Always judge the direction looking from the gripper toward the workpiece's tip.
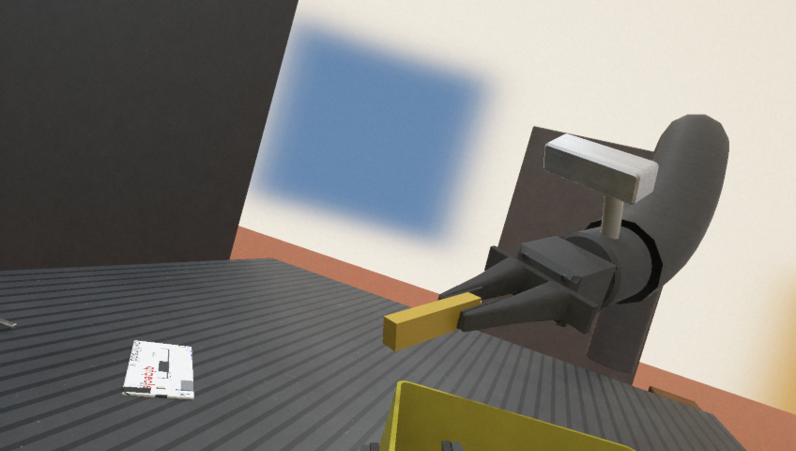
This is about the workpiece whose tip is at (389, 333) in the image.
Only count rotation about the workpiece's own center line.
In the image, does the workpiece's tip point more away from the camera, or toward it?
toward
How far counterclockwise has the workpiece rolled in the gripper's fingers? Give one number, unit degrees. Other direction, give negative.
-11
